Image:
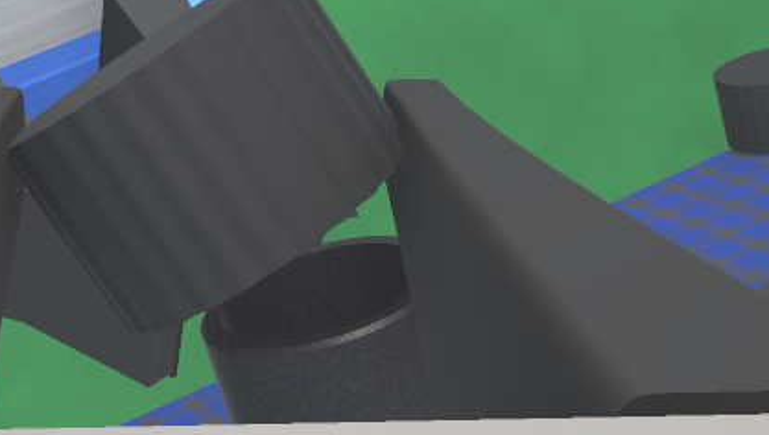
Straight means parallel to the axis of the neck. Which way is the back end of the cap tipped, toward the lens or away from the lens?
Away from the lens
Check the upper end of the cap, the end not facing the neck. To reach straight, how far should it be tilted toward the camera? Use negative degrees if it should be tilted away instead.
7°
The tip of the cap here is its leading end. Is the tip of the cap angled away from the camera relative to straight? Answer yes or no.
no
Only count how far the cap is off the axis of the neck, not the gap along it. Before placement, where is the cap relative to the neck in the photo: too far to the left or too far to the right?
It's too far to the left.
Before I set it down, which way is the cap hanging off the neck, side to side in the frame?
Left
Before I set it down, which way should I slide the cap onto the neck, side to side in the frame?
Right
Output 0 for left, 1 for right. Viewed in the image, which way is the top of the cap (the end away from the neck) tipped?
0
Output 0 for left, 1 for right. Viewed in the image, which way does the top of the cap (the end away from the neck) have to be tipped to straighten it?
1
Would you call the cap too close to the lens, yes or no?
Yes
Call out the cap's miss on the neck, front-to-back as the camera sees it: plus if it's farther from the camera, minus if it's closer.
-2.9 mm
